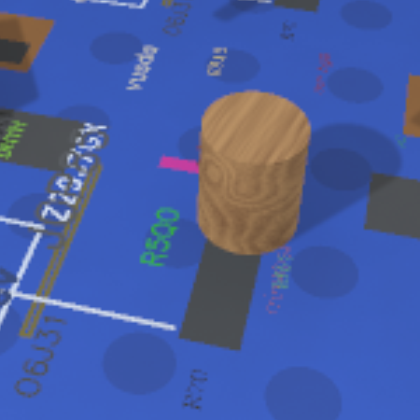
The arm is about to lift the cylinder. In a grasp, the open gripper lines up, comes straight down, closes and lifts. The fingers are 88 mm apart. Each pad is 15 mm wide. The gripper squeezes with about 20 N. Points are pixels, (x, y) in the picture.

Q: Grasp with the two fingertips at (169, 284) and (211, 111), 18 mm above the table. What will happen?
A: A finger catches its edge, and pushes it aside.
